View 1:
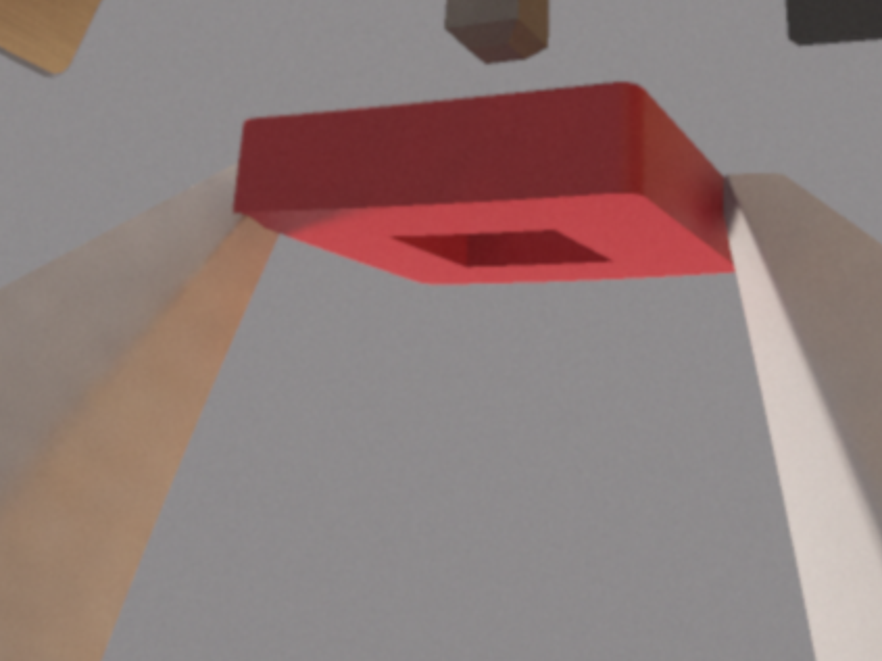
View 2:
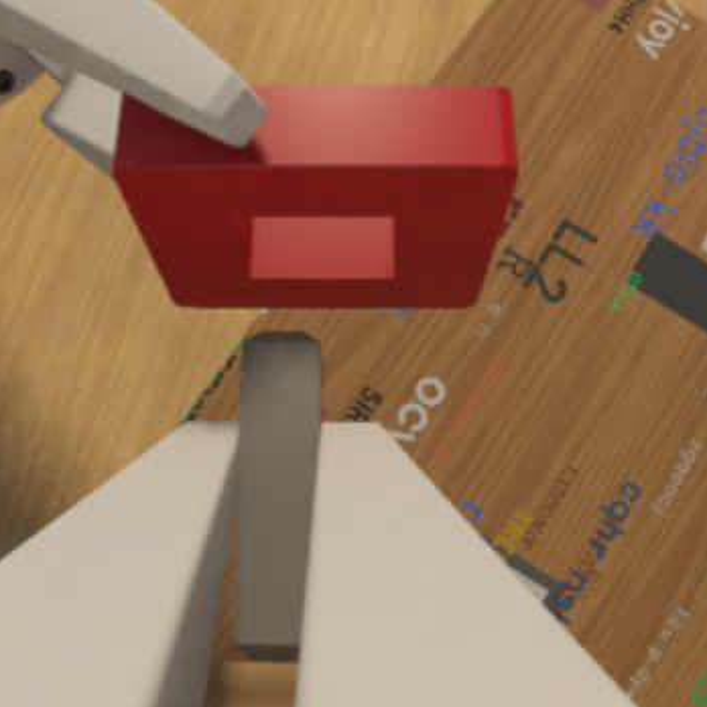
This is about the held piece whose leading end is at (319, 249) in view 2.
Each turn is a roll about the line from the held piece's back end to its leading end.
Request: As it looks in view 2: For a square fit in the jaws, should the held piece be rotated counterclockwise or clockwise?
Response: counterclockwise
